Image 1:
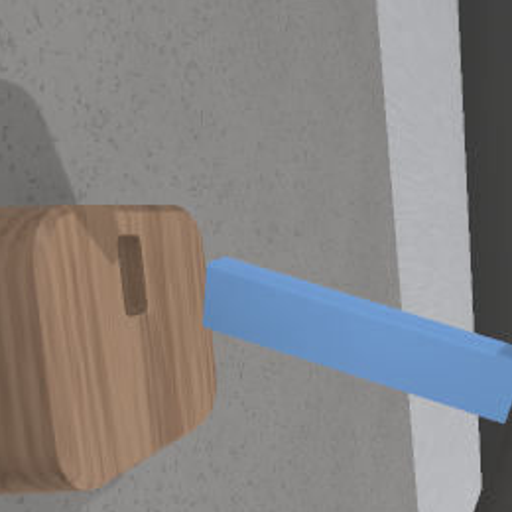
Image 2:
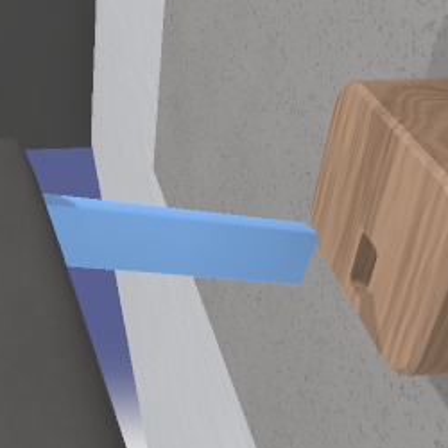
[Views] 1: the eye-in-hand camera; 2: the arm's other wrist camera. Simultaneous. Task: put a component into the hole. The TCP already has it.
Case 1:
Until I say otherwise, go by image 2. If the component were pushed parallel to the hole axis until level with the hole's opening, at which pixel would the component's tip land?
x=365, y=251
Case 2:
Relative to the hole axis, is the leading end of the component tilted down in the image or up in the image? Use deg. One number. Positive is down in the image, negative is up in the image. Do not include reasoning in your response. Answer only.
6
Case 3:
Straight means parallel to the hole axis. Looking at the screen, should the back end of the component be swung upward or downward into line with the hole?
downward
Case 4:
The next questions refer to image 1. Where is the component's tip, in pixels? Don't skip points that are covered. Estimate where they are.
x=215, y=292
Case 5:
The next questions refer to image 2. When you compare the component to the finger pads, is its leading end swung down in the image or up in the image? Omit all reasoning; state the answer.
down
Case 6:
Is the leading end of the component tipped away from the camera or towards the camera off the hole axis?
away
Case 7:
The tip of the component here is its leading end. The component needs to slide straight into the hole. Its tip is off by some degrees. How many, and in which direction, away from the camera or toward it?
20 degrees, away from the camera.
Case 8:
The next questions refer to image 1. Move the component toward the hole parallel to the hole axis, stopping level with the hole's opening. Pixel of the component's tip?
x=137, y=294
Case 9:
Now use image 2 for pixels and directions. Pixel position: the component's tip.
x=300, y=253
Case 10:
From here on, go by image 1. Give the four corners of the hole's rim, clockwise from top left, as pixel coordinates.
x=116, y=235, x=139, y=233, x=148, y=312, x=125, y=318
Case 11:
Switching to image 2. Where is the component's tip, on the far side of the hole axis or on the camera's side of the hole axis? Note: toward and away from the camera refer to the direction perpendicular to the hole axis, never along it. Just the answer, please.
camera's side
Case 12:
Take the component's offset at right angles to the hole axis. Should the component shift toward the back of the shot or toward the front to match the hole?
Toward the back
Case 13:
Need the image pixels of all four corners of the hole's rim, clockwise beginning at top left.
x=362, y=229, x=378, y=252, x=363, y=304, x=348, y=280
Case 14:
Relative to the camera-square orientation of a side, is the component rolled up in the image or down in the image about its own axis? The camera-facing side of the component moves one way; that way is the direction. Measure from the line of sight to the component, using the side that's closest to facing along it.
down
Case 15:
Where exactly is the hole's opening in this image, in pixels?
x=362, y=266
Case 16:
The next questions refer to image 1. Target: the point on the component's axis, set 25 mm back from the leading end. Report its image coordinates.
x=347, y=333
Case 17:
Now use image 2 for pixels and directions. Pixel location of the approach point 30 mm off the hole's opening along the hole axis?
x=219, y=271
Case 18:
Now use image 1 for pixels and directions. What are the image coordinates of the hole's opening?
x=132, y=275
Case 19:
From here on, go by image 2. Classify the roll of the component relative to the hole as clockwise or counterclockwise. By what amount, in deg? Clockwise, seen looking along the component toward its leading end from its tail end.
12 degrees counterclockwise
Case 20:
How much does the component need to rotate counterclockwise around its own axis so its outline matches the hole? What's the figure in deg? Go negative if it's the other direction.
-12
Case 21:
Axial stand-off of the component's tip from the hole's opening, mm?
13.4 mm
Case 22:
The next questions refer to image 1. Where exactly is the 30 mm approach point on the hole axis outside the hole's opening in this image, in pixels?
x=309, y=268
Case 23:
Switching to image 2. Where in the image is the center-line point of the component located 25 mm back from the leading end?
x=197, y=243
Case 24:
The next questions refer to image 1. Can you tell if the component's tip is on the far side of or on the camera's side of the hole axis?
far side
